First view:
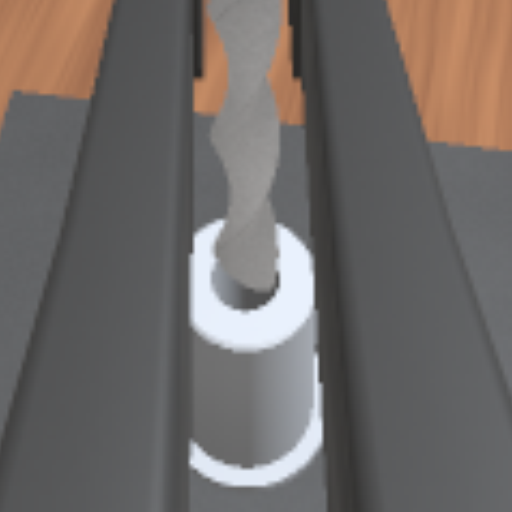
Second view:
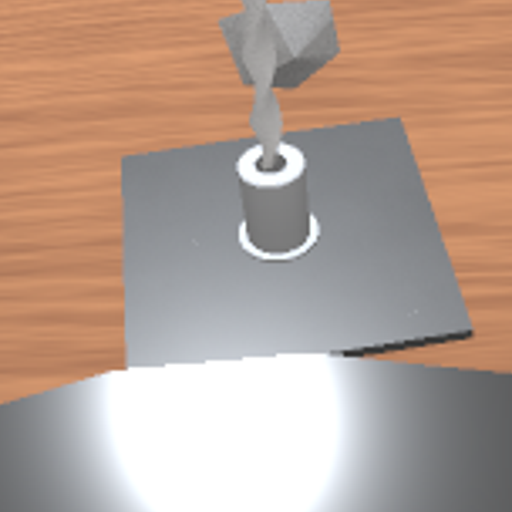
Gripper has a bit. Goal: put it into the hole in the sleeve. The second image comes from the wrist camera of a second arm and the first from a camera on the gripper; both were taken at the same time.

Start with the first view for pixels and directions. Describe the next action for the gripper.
It's lined up and straight, so push it straight in.
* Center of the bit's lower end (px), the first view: (245, 269)
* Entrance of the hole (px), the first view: (245, 278)
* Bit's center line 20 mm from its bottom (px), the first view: (244, 148)
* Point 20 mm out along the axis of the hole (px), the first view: (244, 158)
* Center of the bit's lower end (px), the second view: (270, 159)
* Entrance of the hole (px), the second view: (271, 163)
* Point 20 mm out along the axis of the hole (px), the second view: (263, 95)
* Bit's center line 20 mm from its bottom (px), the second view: (262, 90)
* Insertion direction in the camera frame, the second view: [0.04, 0.70, 0.71]
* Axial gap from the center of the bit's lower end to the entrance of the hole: 1.3 mm
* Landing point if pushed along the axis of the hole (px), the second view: (270, 163)
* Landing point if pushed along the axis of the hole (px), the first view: (245, 277)
